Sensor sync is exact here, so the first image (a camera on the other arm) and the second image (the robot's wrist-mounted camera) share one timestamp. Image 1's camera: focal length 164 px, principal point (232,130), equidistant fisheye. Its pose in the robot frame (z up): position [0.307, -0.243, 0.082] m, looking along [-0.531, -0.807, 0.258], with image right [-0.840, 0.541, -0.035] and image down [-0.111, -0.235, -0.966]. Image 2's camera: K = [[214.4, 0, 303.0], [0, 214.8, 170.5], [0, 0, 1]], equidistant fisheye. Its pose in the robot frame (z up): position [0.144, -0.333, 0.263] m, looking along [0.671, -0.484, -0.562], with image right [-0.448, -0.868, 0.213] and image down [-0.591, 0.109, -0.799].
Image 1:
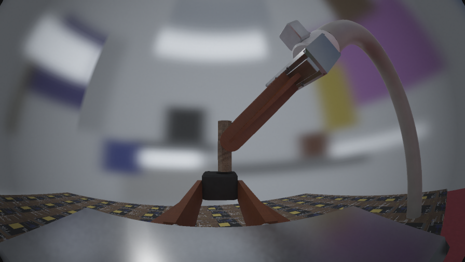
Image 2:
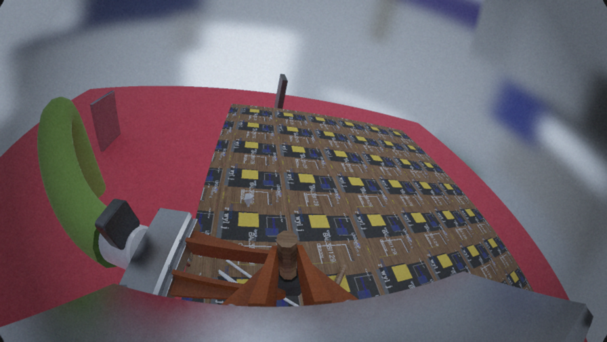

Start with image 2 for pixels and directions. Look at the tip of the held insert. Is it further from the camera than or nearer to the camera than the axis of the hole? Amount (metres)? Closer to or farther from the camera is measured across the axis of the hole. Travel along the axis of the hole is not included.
0.0000 m
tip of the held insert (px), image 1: (224,170)
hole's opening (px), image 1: (224,172)
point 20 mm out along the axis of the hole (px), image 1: (224,154)
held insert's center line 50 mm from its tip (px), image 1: (224,124)
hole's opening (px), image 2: (288,273)
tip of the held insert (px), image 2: (288,272)
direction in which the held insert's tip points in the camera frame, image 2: [-0.04, 0.81, 0.59]
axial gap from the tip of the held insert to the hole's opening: 0.0021 m
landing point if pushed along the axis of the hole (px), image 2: (288,273)
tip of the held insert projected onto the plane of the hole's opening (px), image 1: (224,172)
